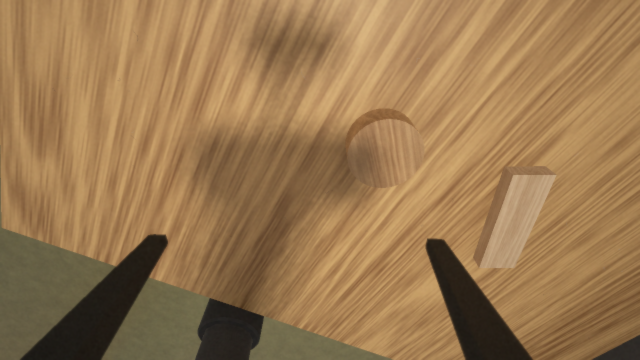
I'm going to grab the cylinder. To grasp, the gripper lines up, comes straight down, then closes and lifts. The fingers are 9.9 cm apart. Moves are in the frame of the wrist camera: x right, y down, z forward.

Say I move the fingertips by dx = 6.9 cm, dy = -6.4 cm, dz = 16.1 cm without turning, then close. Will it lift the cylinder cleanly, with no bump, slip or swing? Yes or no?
Yes

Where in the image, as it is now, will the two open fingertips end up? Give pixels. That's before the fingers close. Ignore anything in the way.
[331, 134] and [439, 135]

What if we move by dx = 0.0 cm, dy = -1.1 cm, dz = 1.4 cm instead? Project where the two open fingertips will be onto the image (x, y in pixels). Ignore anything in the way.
[183, 206] and [414, 209]

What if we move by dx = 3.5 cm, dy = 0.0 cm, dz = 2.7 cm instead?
[269, 227] and [480, 230]

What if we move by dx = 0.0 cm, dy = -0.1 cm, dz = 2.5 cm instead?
[194, 225] and [406, 228]

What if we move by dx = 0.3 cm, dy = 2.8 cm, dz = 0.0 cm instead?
[174, 310] and [433, 315]

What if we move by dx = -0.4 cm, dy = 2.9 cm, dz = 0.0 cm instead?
[156, 313] and [416, 318]

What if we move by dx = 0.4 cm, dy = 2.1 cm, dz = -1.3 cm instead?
[159, 308] and [453, 313]
